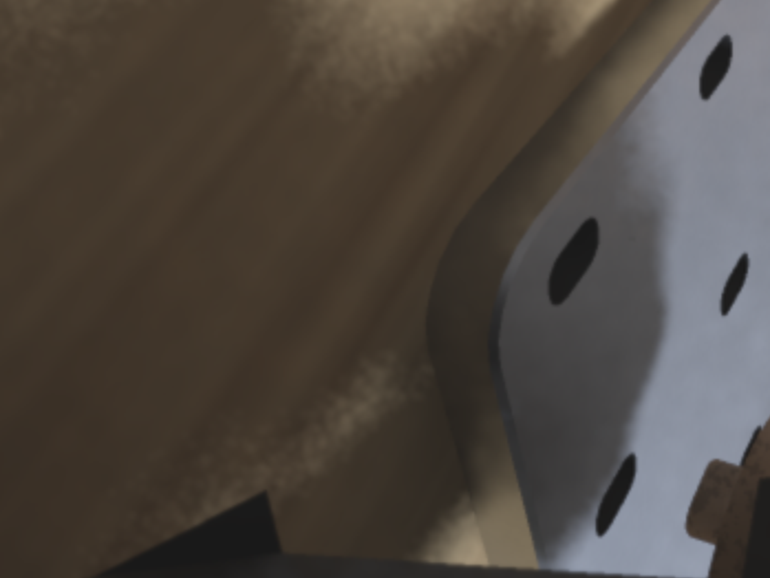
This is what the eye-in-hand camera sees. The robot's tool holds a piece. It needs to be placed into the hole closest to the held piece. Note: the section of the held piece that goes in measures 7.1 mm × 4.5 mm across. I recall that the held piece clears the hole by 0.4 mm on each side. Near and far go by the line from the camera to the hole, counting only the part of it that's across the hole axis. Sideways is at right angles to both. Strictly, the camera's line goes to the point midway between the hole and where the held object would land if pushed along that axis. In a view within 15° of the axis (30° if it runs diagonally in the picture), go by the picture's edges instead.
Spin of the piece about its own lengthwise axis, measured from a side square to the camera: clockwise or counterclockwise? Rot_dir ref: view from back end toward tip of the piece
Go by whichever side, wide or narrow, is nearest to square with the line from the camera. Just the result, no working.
clockwise
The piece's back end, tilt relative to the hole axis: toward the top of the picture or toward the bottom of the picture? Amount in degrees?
up, 1°
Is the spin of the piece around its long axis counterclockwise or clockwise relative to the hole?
counterclockwise
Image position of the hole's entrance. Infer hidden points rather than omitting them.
[616, 494]
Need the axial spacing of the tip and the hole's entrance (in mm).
9 mm
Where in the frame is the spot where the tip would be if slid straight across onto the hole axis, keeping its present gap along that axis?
[695, 521]
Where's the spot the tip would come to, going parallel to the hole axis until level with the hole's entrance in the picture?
[621, 470]
